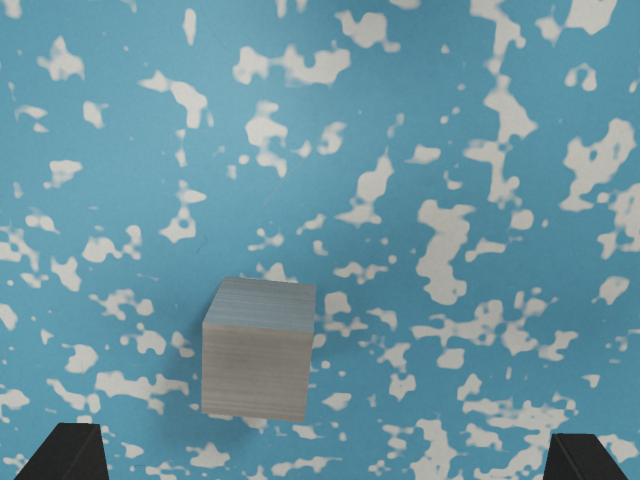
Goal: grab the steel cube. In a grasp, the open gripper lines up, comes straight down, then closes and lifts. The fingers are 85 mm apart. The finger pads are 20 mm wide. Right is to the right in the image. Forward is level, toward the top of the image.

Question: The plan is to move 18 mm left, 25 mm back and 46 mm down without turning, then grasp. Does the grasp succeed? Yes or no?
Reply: No

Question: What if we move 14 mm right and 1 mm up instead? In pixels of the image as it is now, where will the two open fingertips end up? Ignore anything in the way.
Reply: [178, 469] and [620, 479]

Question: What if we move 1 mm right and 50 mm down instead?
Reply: [182, 333] and [478, 338]

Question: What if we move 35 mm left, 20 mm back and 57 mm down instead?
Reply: [83, 374] and [350, 380]
